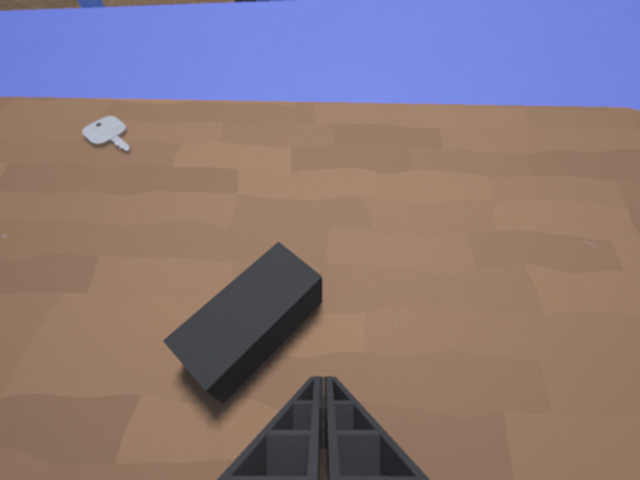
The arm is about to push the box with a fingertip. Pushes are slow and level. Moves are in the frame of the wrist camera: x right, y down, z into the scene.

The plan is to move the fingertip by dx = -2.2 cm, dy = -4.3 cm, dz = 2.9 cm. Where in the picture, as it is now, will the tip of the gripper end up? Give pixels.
(278, 281)

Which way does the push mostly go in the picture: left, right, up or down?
up

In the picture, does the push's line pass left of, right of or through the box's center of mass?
Right of it

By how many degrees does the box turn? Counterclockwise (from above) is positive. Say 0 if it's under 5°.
34

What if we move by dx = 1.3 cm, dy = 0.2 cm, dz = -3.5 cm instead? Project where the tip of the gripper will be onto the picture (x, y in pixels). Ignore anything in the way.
(366, 447)
